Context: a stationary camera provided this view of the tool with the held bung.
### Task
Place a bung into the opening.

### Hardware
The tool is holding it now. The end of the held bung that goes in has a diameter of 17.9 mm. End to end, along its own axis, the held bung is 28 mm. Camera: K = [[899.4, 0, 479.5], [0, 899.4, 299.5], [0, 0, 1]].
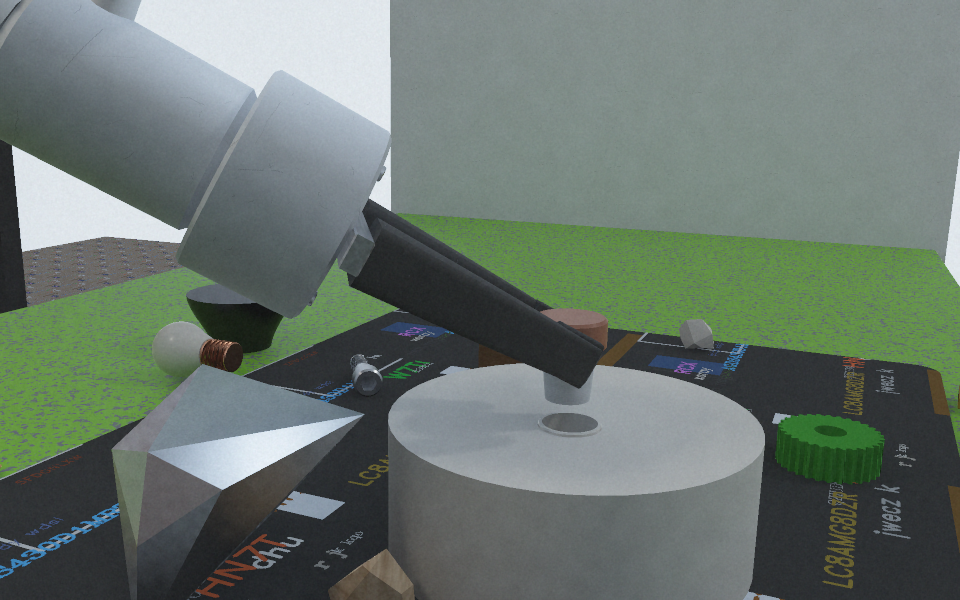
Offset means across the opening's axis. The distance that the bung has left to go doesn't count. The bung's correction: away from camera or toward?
Toward the camera.
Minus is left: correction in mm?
1 mm
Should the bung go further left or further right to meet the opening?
right
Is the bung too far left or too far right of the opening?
left
